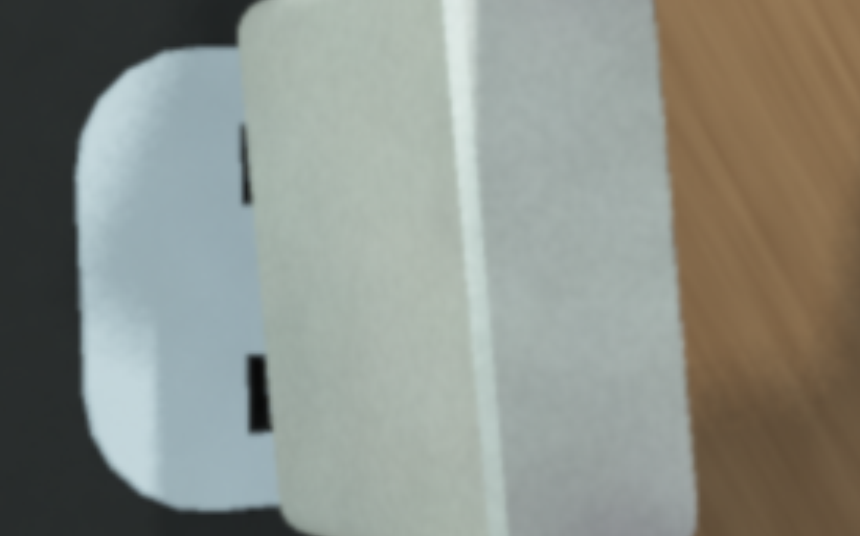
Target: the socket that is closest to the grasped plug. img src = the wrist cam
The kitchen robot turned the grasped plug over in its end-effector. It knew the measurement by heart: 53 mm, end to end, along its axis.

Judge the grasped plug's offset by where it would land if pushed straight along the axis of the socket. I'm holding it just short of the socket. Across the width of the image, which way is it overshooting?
To the left.
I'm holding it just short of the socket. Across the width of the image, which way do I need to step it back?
To the right.
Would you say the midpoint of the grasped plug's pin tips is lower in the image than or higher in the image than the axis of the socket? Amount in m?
higher, 0.001 m
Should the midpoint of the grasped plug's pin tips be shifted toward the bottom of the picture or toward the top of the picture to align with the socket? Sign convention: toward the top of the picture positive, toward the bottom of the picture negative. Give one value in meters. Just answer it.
-0.001
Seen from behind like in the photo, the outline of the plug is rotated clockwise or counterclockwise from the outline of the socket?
counterclockwise
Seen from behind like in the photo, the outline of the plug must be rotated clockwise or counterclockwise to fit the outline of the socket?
clockwise
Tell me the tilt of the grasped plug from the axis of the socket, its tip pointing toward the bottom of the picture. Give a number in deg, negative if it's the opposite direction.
5.3
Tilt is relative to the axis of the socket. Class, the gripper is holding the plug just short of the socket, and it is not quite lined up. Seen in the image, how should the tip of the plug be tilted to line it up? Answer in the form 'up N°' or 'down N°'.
up 5.3°
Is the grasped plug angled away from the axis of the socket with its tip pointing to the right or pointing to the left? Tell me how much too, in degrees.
left, 8.7 deg
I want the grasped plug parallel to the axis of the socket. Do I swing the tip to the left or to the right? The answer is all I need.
right
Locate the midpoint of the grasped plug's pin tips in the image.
(276, 268)
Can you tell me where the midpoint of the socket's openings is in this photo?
(272, 279)
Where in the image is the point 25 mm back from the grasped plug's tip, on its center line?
(392, 259)
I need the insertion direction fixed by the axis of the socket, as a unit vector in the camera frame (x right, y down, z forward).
[-0.39, -0.07, 0.92]
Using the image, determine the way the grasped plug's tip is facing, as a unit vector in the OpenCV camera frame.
[-0.53, 0.03, 0.85]
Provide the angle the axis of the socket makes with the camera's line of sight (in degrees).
13.1 deg
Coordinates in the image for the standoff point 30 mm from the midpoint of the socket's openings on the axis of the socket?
(355, 306)
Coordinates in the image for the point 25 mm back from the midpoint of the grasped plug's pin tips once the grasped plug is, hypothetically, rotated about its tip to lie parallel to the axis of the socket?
(347, 290)
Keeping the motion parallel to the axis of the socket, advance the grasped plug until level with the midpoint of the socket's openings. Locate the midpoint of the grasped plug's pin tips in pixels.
(262, 264)
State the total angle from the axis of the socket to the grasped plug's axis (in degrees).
10.2 deg
